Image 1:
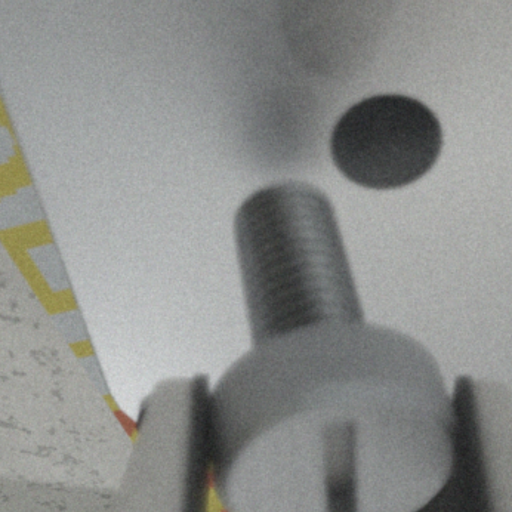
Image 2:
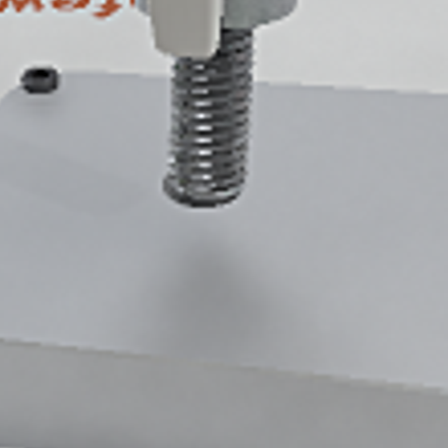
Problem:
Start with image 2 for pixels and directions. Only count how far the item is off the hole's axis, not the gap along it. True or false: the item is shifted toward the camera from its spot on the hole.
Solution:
True

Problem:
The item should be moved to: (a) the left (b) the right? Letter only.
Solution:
a

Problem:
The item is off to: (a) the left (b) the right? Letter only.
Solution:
b

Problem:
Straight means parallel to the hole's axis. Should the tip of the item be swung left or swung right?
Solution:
It should be swung right.

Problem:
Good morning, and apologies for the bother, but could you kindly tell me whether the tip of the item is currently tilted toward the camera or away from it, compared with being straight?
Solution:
Toward

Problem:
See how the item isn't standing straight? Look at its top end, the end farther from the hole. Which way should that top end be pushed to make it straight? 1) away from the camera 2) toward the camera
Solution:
2

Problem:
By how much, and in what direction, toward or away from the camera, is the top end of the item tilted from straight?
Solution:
8° away from the camera
